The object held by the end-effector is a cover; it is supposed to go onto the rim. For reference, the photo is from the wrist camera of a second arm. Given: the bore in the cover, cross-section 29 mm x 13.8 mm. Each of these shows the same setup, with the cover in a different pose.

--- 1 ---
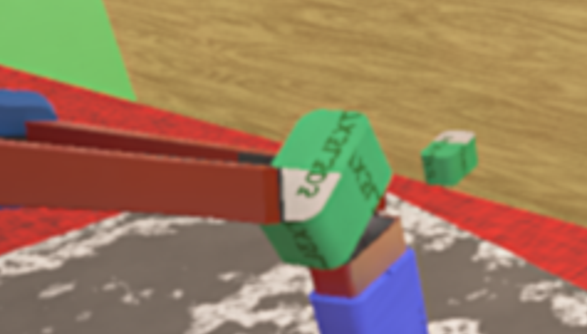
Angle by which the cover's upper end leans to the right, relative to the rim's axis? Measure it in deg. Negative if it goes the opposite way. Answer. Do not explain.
-12

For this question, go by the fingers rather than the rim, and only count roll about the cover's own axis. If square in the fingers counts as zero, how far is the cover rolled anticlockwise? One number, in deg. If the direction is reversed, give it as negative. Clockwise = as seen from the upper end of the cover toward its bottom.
0
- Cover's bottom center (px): (336, 214)
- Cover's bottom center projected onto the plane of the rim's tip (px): (342, 239)

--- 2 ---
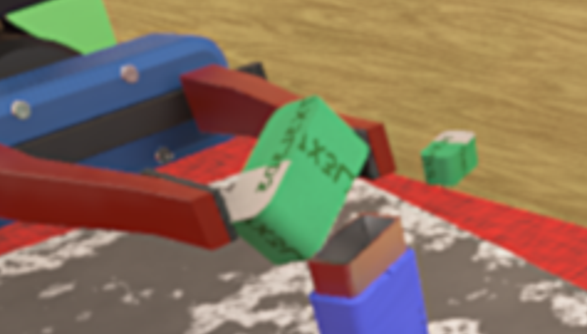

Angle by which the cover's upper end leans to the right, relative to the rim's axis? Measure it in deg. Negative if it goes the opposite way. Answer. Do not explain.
-32

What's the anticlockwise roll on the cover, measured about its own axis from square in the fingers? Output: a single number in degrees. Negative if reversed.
16

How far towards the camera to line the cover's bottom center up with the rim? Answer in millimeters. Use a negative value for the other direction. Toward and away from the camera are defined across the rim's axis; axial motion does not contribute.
-2.4
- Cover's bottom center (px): (320, 205)
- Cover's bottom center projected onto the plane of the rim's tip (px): (330, 246)

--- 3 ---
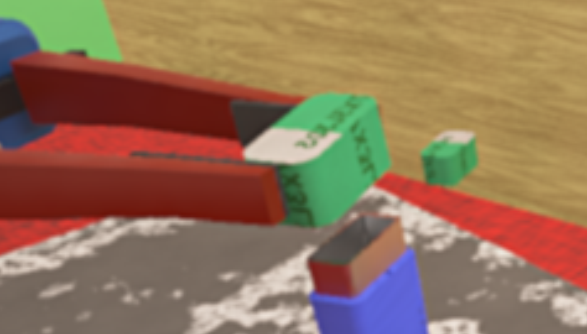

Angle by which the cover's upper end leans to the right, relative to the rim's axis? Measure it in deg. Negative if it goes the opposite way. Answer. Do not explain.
-3

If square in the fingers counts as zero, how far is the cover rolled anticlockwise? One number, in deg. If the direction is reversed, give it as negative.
0

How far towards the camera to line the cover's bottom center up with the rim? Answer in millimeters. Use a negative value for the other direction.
2.4
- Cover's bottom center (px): (330, 190)
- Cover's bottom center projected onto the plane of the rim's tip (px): (341, 235)

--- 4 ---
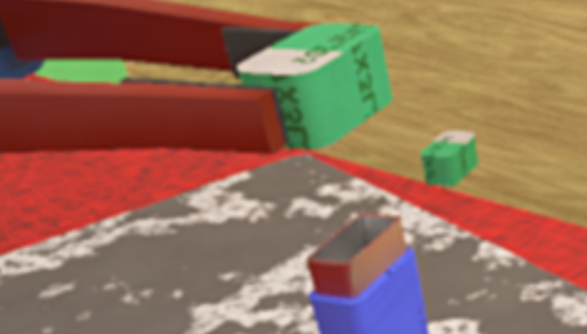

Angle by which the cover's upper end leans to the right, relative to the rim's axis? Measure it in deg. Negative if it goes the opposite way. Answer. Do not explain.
0

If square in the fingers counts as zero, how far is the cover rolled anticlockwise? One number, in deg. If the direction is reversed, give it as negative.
0

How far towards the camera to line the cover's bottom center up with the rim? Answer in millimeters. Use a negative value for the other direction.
0.0
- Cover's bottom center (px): (327, 120)
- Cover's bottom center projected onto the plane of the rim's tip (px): (354, 237)

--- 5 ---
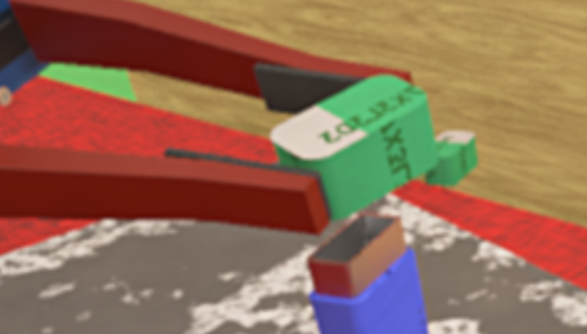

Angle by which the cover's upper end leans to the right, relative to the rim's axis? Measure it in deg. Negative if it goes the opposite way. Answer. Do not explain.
-2

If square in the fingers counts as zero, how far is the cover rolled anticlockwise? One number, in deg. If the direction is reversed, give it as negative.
-24

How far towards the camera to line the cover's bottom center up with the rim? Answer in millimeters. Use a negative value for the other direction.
-2.6
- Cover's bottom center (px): (366, 178)
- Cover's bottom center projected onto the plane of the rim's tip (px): (378, 238)

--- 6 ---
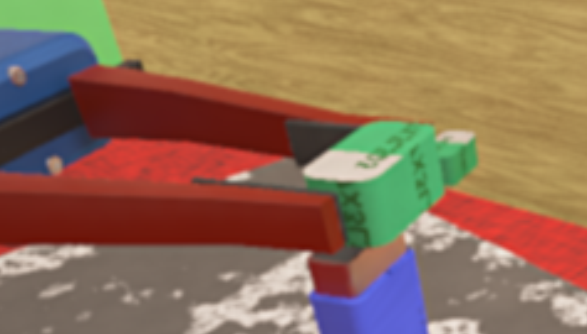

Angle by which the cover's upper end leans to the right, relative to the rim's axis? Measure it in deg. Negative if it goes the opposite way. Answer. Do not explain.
0

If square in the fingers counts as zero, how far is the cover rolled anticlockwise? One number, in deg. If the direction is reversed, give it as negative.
2

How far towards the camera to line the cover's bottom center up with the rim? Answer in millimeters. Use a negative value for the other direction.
-4.0
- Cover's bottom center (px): (384, 214)
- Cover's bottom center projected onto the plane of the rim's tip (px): (389, 238)
